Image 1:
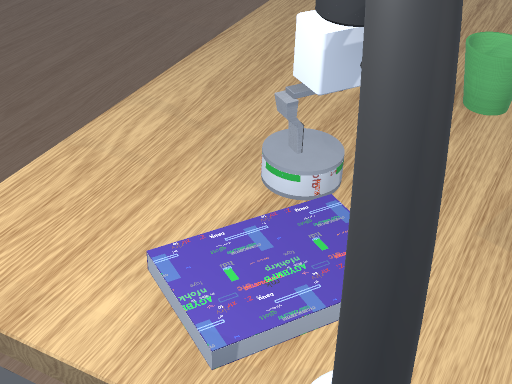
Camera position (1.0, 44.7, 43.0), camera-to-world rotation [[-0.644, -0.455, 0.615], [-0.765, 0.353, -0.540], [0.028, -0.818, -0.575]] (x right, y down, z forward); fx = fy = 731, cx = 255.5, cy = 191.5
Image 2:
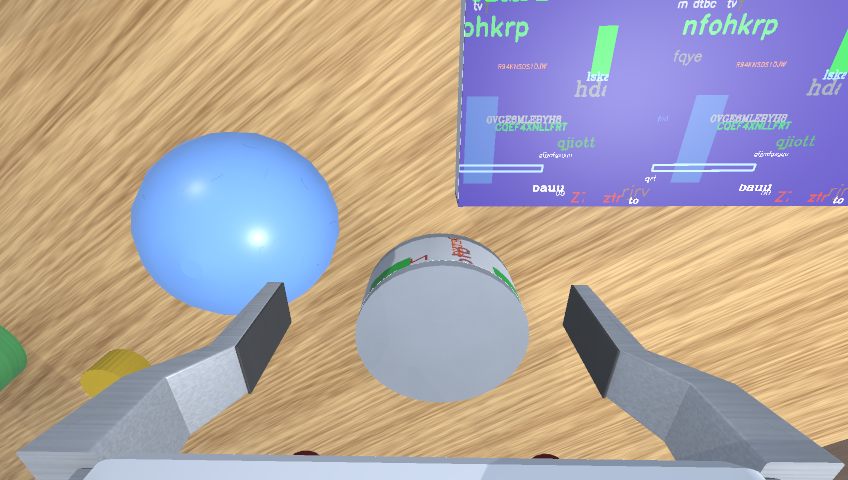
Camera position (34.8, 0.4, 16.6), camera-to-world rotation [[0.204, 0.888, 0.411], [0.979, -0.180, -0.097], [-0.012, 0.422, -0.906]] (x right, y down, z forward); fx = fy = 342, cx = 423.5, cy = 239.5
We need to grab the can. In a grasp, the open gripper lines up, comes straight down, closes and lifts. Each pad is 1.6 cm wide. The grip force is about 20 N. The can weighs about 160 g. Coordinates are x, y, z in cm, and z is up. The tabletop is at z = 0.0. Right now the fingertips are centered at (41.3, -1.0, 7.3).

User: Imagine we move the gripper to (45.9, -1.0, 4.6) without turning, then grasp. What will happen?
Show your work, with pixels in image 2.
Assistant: Open fingertips: (345, 348) and (546, 351)
Their height above the table: 4.6 cm
Way in: clear.
Between the pads: nothing. They close 1.1 cm short of it.
Answer: The fingers miss it, and close on air.

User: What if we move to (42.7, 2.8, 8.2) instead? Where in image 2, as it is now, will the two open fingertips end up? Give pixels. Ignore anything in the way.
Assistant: (404, 338) and (701, 341)

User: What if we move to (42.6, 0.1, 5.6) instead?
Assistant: (341, 299) and (579, 302)
